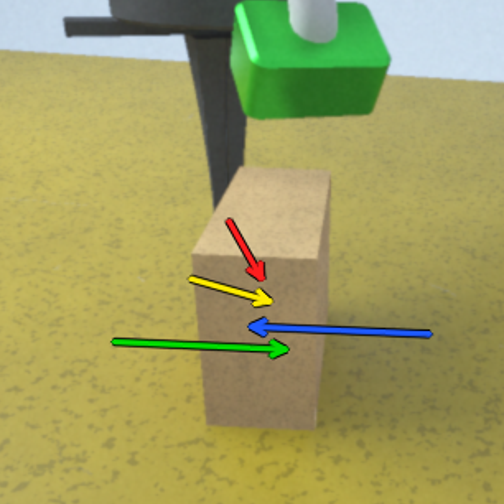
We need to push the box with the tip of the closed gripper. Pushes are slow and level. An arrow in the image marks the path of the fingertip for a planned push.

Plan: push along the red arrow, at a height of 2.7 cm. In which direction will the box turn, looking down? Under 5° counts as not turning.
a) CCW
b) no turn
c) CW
b
